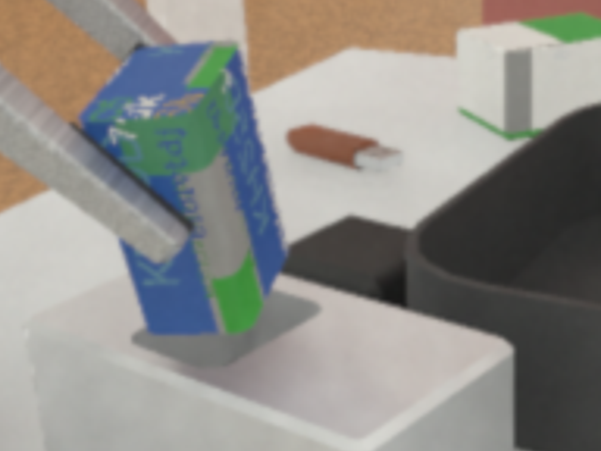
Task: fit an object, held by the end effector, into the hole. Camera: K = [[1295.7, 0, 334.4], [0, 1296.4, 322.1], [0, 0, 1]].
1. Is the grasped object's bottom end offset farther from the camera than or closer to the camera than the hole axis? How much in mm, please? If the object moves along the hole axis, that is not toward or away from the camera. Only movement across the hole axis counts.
5.3 mm closer

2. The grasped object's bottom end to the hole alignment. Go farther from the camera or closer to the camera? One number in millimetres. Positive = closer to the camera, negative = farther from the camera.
-5.3

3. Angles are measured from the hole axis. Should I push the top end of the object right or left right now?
Right

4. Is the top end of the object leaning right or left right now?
Left

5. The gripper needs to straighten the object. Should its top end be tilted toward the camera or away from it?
away

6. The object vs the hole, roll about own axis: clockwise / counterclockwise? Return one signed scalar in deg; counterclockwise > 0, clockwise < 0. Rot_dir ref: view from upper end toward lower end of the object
25

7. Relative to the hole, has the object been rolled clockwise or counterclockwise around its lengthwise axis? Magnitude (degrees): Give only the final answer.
25° counterclockwise

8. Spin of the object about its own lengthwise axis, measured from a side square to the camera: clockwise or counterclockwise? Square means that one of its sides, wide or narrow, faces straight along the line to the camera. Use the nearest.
clockwise
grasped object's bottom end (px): [219, 288]
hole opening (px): [227, 323]
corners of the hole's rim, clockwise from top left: [119, 339], [240, 279], [332, 306], [212, 373]
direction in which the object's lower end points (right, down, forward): [0.18, 0.82, 0.55]
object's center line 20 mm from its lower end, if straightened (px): [209, 189]
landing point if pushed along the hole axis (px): [224, 334]
